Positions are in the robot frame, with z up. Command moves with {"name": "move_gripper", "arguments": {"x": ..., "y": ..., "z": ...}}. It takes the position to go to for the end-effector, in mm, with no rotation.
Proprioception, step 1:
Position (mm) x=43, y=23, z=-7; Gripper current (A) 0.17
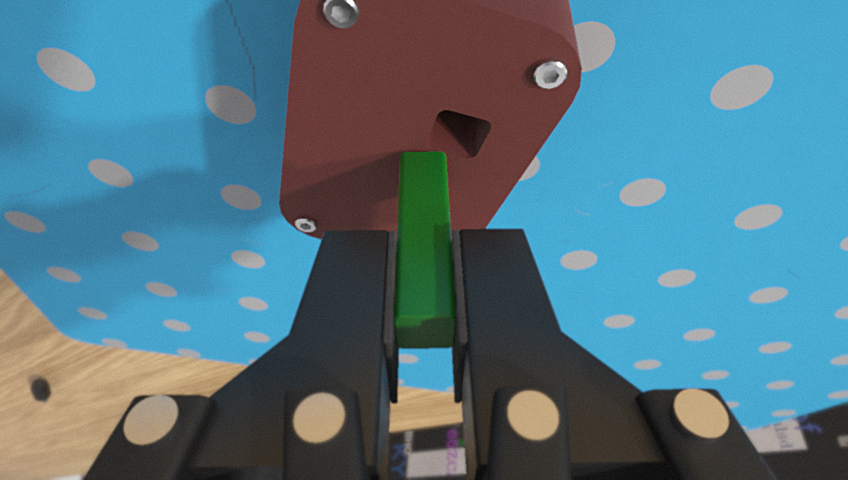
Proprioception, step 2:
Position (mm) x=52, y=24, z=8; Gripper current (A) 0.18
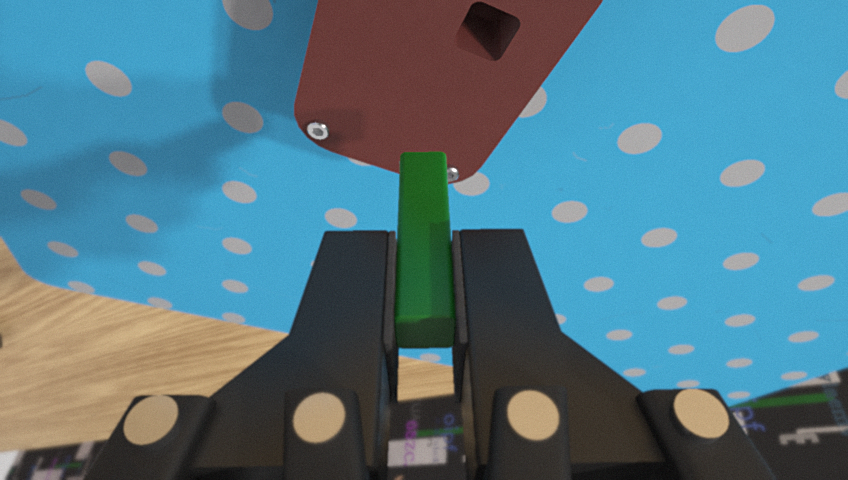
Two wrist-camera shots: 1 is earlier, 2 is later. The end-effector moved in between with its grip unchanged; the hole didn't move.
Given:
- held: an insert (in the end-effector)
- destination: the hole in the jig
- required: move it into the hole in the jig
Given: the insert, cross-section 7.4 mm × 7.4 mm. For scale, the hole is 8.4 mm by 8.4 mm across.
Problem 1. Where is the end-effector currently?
x=52, y=24, z=8
